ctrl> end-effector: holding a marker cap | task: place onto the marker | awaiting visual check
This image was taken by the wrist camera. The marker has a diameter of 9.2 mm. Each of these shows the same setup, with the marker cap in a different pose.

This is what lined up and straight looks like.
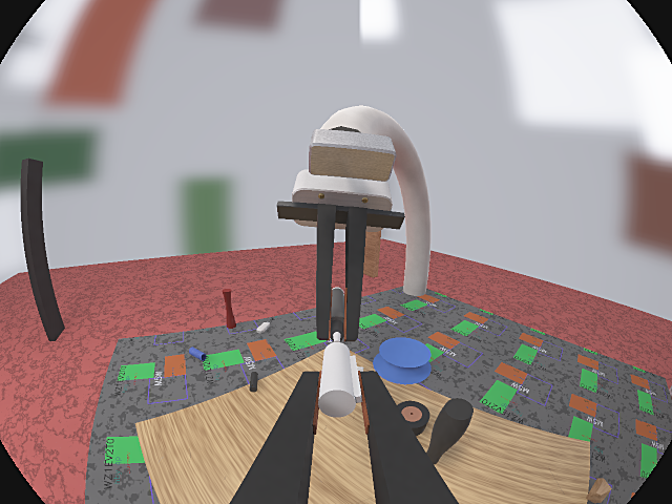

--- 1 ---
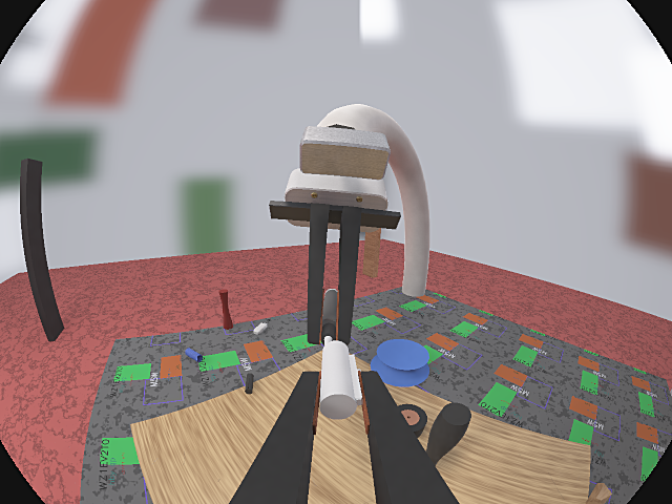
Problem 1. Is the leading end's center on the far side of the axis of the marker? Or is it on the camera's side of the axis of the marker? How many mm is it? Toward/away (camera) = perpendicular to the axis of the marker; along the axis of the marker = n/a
camera's side, 2 mm
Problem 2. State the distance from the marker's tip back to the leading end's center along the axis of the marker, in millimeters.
8 mm

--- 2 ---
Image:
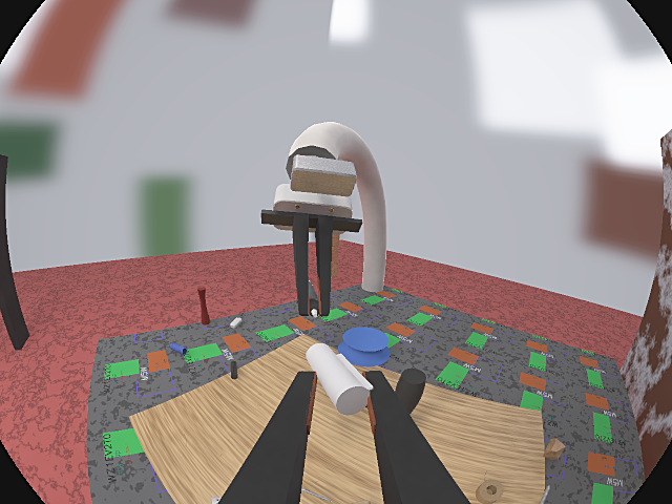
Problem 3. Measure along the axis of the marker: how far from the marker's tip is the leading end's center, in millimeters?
Unclear from this far: probably 54 to 73 mm. A closer look would help.

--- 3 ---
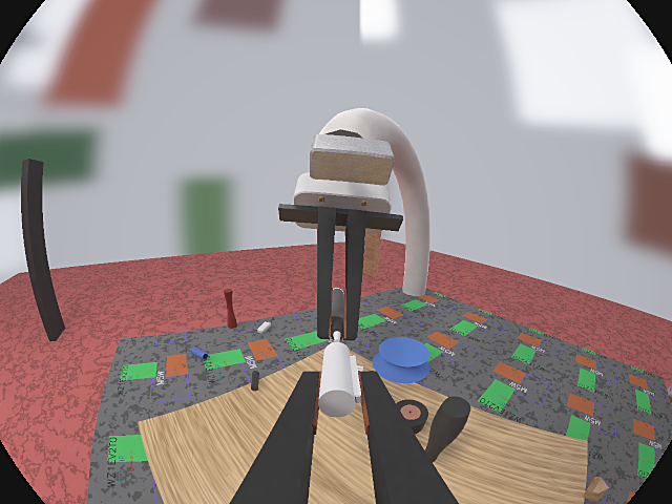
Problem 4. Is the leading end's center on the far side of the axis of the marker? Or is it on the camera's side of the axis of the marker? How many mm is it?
camera's side, 1 mm
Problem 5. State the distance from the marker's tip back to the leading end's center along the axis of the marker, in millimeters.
18 mm

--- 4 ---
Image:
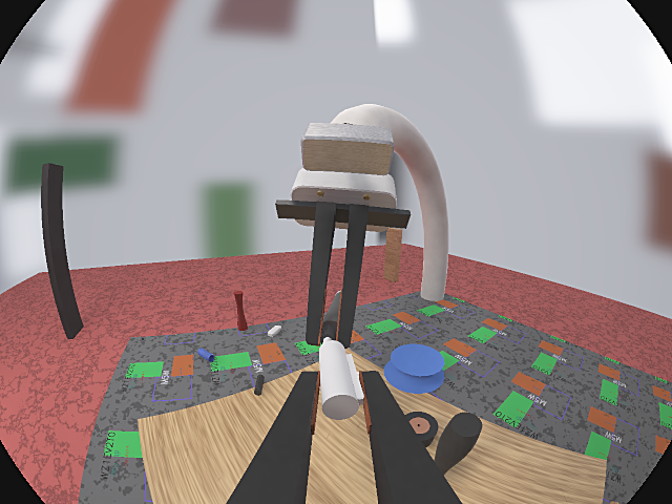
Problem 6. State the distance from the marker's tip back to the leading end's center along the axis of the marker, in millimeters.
2 mm

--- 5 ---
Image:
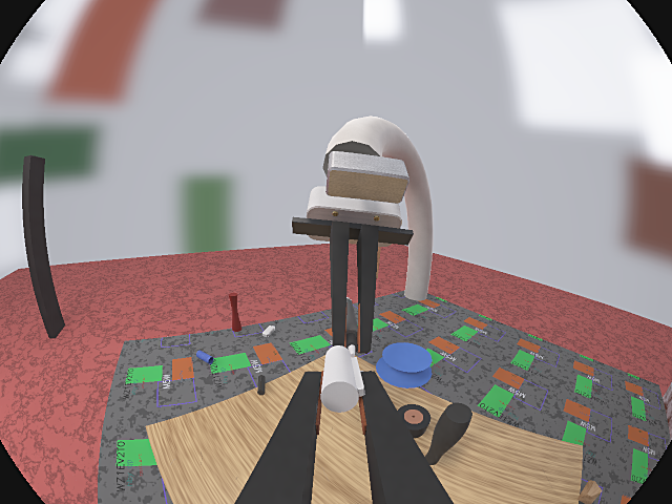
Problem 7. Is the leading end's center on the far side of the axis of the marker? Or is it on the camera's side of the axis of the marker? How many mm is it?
camera's side, 11 mm
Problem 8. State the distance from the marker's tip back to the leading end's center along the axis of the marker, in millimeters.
23 mm

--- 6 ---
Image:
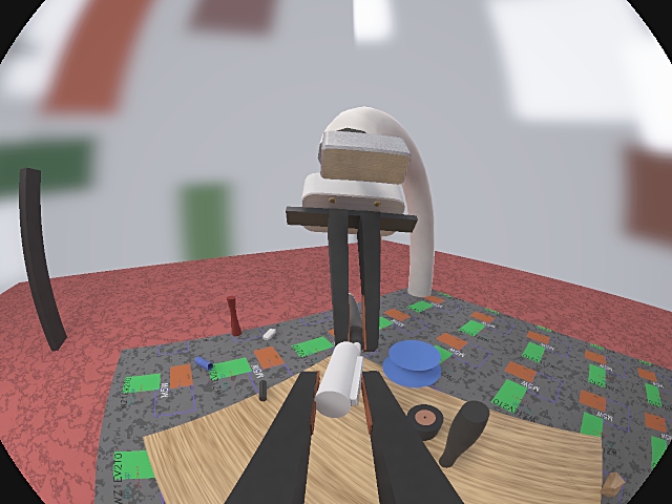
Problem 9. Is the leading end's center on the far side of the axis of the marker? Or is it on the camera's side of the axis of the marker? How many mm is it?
camera's side, 5 mm
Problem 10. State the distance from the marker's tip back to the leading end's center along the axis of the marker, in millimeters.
7 mm
